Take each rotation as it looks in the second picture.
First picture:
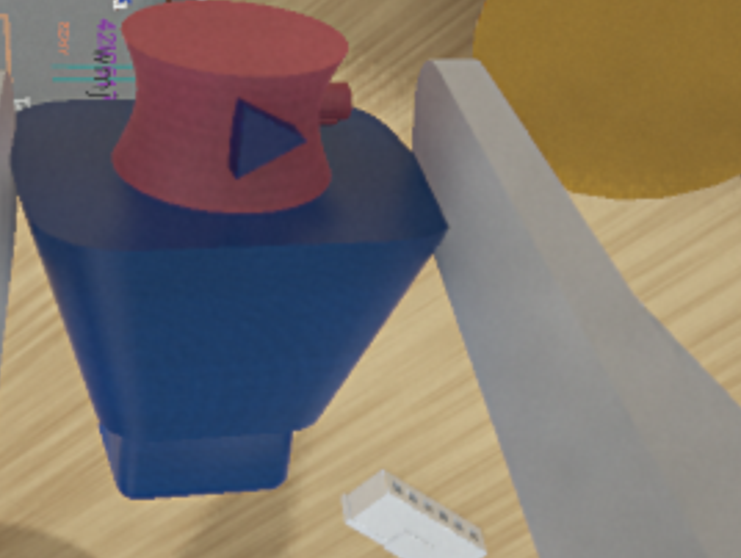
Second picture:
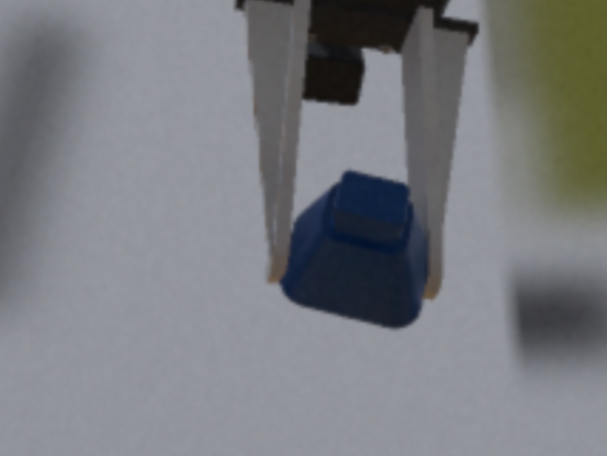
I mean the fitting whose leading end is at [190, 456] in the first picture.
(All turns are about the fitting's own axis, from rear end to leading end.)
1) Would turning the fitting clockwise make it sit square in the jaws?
no
